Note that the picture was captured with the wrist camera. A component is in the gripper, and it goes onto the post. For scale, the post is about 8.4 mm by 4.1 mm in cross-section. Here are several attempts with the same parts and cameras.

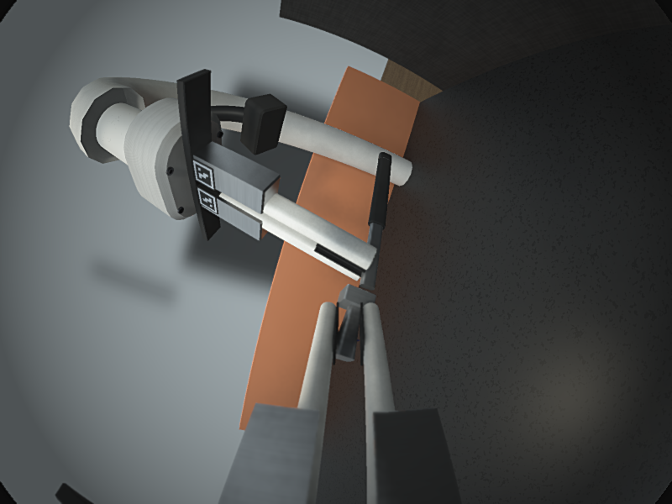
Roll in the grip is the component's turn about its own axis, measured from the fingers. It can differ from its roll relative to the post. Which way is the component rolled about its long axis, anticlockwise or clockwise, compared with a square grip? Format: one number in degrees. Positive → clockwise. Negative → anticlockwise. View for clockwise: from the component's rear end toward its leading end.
+23
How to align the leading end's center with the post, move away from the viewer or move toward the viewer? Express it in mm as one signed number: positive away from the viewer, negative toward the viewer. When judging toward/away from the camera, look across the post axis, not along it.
+1
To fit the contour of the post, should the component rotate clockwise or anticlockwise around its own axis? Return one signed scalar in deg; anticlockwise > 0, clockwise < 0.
+4
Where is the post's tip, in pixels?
(367, 287)
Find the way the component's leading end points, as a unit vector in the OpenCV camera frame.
[0.25, -0.78, 0.57]

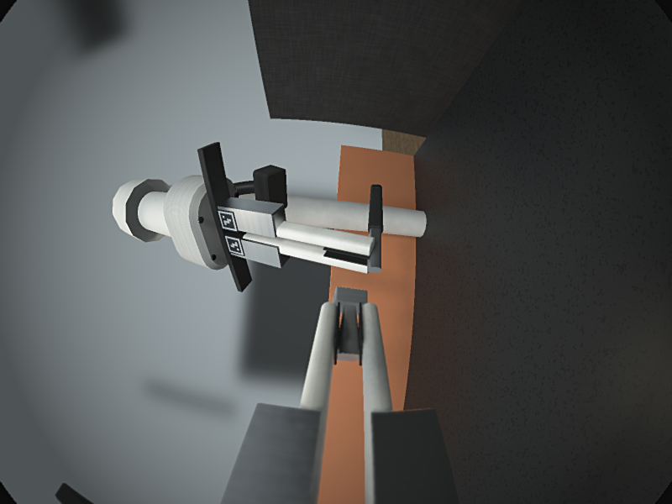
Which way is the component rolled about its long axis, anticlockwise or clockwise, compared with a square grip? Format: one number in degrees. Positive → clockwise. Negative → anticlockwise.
+11
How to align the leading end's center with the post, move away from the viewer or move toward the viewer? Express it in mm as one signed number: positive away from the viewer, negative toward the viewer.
0
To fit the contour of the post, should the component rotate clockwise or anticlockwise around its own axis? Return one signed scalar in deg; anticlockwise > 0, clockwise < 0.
+11
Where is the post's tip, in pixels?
(374, 269)
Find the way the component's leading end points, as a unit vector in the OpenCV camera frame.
[0.05, -0.72, 0.69]

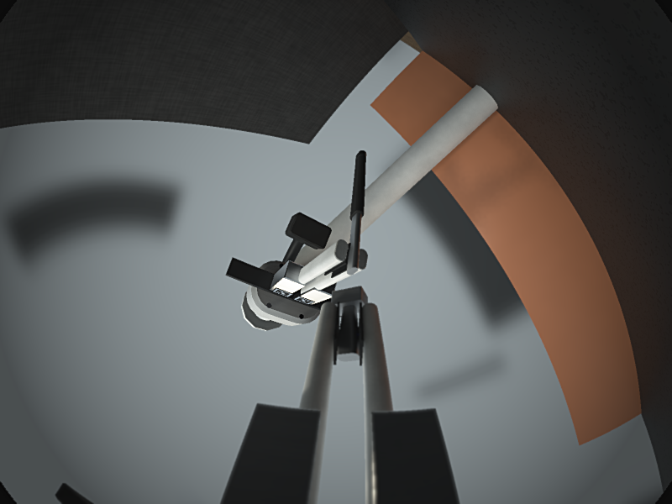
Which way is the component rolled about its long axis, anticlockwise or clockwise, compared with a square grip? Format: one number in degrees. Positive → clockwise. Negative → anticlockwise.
-21
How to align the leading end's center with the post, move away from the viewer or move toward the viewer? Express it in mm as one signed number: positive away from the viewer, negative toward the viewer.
0
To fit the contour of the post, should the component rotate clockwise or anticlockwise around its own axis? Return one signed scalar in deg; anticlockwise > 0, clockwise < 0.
+37
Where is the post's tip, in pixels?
(352, 271)
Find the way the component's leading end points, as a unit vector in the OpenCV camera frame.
[0.05, -0.72, 0.69]

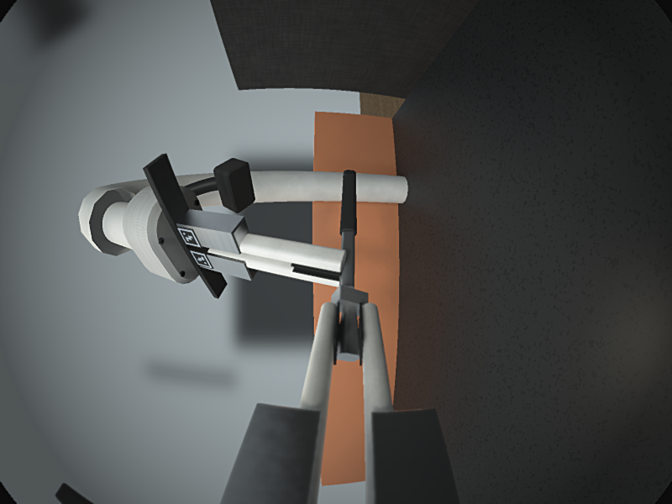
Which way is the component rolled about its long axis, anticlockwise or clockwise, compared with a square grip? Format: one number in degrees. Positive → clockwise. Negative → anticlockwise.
+26
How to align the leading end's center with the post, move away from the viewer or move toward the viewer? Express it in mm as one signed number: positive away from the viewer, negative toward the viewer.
+1
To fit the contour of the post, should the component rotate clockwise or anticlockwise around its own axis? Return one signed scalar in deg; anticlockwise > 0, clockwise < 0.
+26
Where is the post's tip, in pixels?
(346, 288)
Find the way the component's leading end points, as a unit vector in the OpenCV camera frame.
[0.05, -0.72, 0.69]

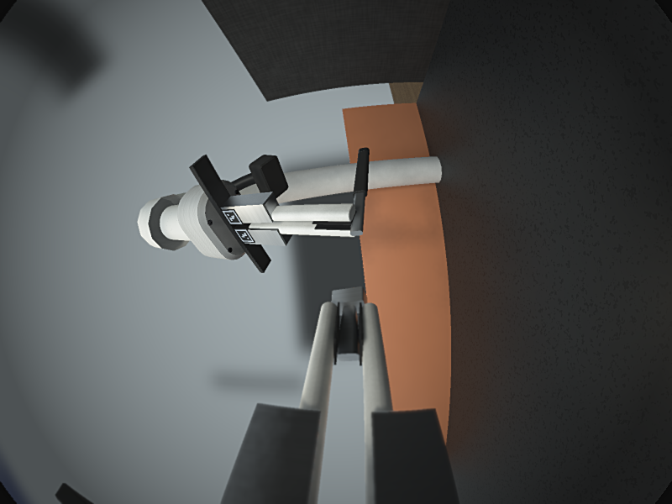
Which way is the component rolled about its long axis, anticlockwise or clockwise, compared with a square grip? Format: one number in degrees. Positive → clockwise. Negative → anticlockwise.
-16
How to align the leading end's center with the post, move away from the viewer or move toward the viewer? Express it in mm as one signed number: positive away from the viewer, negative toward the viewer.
0
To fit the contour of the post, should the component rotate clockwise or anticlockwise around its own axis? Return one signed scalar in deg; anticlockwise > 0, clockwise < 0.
-2
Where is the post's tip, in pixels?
(356, 233)
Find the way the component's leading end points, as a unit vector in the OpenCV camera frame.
[0.05, -0.72, 0.69]

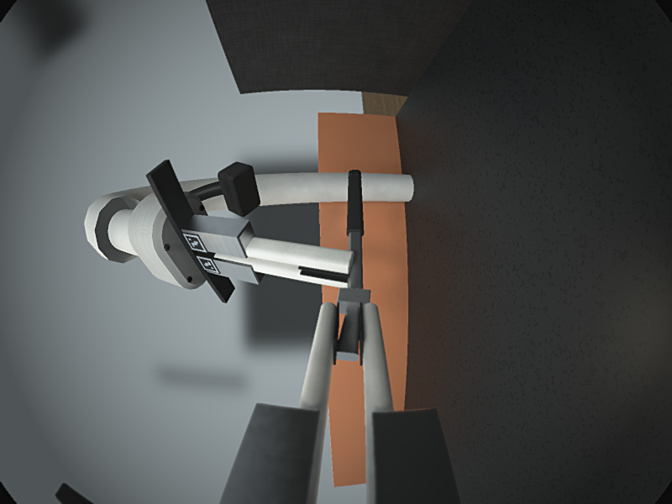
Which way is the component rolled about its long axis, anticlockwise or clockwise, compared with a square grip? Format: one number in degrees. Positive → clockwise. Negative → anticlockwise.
-2
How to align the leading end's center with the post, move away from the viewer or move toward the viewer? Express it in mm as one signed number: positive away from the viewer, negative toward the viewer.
0
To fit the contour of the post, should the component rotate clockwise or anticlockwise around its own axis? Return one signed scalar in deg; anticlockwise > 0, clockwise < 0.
0
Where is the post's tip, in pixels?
(355, 289)
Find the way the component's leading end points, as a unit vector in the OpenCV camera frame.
[0.15, -0.70, 0.70]

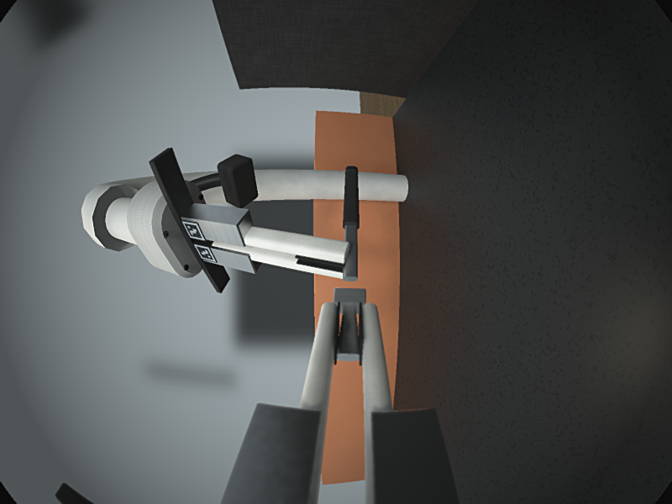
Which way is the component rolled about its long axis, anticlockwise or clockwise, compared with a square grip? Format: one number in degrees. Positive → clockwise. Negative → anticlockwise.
0
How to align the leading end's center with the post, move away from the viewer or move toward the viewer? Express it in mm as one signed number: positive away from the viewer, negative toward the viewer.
0
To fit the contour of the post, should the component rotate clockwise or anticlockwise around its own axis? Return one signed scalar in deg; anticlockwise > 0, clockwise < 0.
0
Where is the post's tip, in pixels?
(350, 279)
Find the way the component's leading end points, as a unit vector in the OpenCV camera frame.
[0.05, -0.72, 0.69]
